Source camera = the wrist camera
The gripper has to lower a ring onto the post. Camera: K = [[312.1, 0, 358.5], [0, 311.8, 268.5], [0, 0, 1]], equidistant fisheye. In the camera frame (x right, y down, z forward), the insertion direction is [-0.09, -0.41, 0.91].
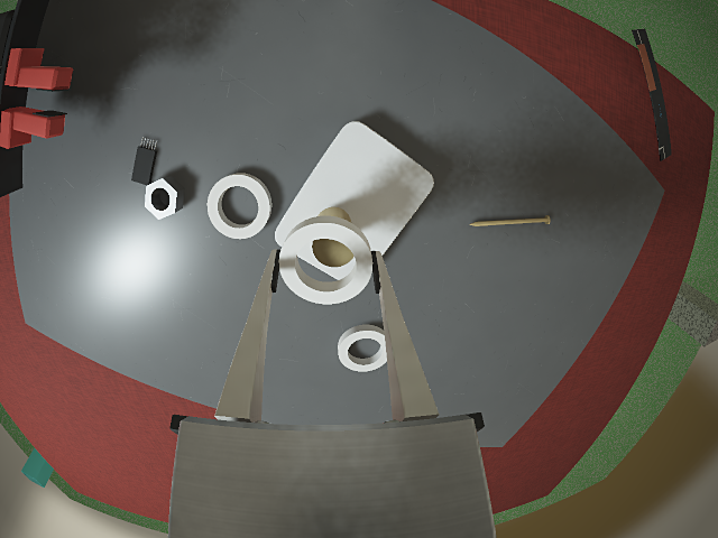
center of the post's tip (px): [334, 246]
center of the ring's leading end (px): [326, 257]
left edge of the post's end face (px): [312, 247]
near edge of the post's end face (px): [334, 225]
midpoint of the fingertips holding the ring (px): [326, 252]
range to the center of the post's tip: 15.9 cm
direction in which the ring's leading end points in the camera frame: [-0.03, -0.52, 0.86]
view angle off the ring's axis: 29.1°
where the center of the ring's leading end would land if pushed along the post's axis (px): [326, 252]
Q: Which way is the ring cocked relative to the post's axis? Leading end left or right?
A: right
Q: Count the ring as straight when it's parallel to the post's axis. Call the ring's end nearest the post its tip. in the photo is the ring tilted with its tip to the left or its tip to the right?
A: right
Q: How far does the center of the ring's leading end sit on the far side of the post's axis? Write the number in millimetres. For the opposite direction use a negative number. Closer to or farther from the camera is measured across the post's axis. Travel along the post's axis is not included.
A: +2.9
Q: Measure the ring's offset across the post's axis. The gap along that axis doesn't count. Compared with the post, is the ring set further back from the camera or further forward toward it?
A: Further back
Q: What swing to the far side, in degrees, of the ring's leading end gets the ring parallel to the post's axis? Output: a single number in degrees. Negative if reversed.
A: +6.9
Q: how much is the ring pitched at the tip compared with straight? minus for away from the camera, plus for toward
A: +6.9°
